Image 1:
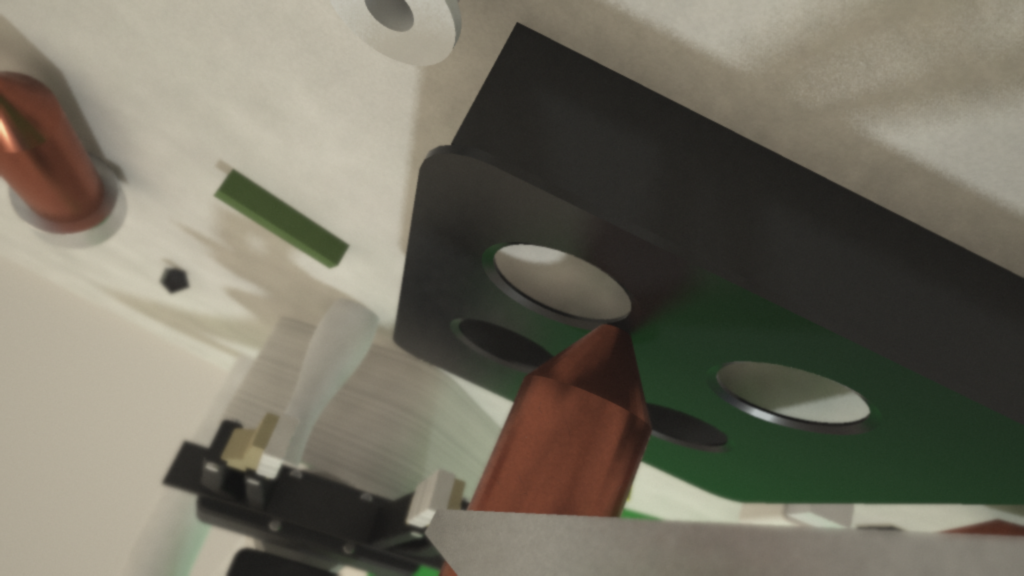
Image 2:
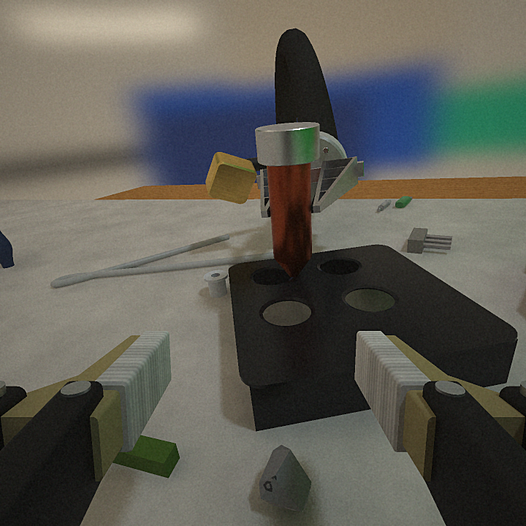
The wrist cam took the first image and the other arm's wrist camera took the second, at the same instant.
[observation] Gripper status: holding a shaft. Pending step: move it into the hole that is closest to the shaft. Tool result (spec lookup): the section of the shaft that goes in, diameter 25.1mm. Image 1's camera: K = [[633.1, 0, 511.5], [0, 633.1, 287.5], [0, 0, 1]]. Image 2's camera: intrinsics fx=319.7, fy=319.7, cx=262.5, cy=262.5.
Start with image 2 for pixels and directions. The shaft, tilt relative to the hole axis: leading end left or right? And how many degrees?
Left, 1°
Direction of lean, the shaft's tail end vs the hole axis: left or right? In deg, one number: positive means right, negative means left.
1
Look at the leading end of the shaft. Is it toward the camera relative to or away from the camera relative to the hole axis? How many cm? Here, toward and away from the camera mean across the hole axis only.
Toward, 0.3 cm
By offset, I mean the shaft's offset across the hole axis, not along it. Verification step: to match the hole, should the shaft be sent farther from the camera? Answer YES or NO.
YES
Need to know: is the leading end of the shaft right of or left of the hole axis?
Right
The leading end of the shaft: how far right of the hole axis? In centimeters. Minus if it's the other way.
1.5
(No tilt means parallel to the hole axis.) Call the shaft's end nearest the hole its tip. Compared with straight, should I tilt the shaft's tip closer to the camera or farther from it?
Closer to the camera.
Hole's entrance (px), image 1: [558, 290]
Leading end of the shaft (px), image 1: [615, 332]
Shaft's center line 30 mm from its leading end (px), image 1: [555, 482]
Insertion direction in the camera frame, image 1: [0.38, -0.85, 0.37]
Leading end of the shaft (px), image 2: [293, 274]
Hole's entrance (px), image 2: [272, 275]
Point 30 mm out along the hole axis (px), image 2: [268, 233]
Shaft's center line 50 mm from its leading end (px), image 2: [290, 203]
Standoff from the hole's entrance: 0.0 cm
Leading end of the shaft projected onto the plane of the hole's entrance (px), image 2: [293, 275]
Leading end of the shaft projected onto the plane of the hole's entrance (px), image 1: [616, 330]
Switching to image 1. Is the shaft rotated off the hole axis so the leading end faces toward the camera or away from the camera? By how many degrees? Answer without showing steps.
Toward, 5°
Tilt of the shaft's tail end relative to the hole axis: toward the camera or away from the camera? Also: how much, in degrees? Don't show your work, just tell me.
Away, 5°
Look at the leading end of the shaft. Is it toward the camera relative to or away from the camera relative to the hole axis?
Away
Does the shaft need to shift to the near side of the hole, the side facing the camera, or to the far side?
near
